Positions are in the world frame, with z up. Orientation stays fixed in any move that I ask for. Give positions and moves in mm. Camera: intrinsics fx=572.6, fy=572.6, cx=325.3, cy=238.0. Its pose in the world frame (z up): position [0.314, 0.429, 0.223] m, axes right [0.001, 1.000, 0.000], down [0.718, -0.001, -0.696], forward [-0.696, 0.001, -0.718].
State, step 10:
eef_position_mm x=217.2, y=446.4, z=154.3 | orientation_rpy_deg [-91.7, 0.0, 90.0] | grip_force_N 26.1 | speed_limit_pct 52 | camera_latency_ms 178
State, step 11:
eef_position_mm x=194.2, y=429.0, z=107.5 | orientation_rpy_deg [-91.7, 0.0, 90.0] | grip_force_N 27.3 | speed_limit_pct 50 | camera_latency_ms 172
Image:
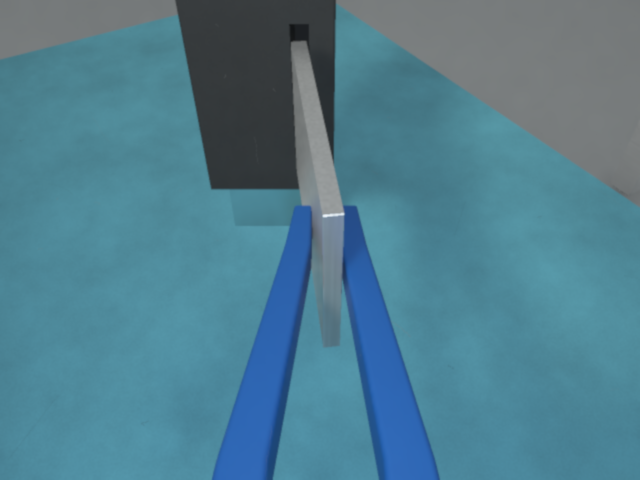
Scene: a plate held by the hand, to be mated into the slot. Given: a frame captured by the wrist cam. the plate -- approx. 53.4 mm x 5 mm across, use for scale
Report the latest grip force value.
27.3 N
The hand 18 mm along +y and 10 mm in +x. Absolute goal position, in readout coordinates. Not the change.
x=204.2, y=447.0, z=107.5
